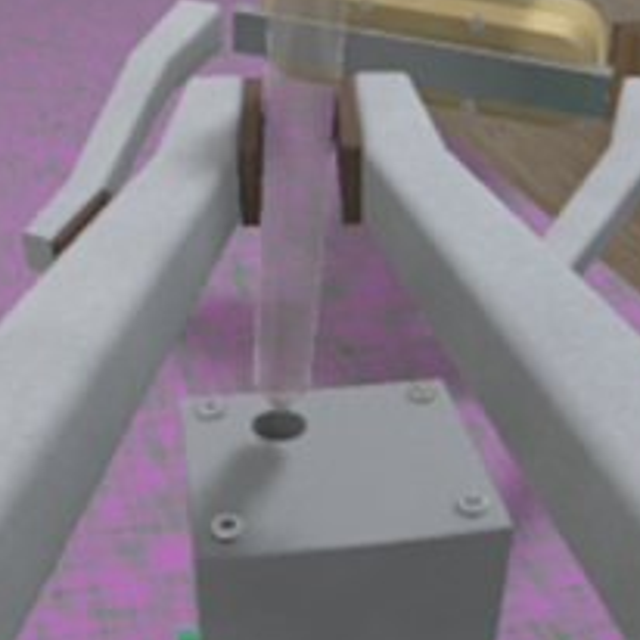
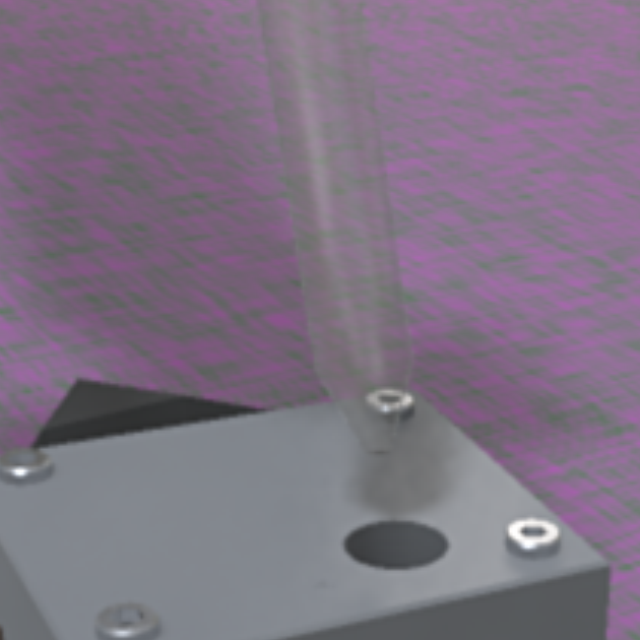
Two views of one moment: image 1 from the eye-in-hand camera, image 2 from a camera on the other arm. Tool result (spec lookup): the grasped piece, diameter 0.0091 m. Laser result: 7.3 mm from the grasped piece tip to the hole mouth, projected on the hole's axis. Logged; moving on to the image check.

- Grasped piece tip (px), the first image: (280, 407)
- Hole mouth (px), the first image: (278, 425)
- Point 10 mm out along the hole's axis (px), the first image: (278, 378)
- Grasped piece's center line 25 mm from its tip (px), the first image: (286, 312)
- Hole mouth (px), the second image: (396, 544)
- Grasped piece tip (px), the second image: (378, 452)
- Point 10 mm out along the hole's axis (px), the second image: (395, 447)
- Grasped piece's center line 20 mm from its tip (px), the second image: (345, 234)
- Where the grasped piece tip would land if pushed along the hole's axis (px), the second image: (379, 521)
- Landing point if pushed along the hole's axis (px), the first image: (280, 441)

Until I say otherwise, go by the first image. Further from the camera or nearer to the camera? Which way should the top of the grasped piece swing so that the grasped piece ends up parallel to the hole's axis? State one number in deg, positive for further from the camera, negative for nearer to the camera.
21

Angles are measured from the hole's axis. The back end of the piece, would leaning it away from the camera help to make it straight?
Yes

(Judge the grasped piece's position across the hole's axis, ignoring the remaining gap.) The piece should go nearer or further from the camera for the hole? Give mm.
Further, 4.9 mm.

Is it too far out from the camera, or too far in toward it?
Too far in toward the camera, 4.9 mm.

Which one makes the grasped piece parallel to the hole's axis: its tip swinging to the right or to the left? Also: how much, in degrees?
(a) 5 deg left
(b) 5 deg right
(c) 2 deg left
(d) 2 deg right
d

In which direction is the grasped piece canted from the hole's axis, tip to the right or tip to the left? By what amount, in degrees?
2 deg left

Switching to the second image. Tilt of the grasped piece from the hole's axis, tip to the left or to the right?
Right

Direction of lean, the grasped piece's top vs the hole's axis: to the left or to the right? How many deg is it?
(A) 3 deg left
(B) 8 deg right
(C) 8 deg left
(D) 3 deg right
C
